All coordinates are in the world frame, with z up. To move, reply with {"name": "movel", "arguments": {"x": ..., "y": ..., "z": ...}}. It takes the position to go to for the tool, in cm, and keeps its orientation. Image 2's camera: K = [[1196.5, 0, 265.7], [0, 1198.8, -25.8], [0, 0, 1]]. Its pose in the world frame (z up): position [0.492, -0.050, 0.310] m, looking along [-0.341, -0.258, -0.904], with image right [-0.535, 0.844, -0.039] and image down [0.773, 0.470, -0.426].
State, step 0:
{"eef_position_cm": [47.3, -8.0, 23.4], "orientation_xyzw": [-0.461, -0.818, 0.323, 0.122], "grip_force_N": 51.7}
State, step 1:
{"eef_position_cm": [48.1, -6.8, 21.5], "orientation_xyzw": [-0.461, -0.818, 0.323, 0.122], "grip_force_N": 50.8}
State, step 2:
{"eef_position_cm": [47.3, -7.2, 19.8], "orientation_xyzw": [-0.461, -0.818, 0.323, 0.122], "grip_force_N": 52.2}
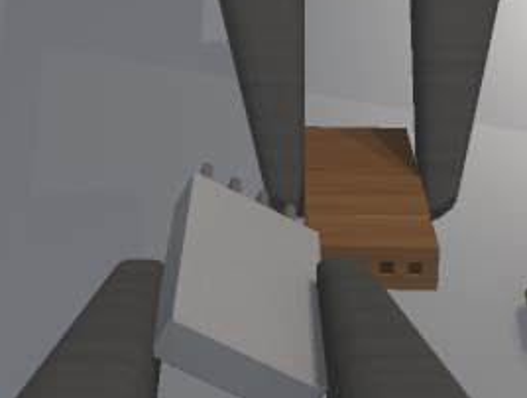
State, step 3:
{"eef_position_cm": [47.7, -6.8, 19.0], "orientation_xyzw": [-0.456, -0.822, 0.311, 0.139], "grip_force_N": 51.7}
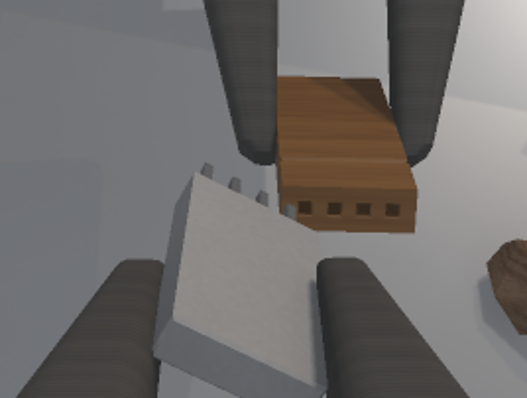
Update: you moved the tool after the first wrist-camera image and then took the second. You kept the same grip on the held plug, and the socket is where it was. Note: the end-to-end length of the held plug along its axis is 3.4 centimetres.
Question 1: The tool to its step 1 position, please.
{"name": "movel", "arguments": {"x": 48.1, "y": -6.8, "z": 21.5}}
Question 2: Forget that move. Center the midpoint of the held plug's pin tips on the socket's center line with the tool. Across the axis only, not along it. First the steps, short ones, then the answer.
Now at [47.7, -6.8, 19.0]
Move by [-0.2, 1.3, -0.5]
x: 47.7 - 0.2 = 47.5
y: -6.8 + 1.3 = -5.5
z: 19.0 - 0.5 = 18.5
Answer: {"name": "movel", "arguments": {"x": 47.5, "y": -5.5, "z": 18.5}}
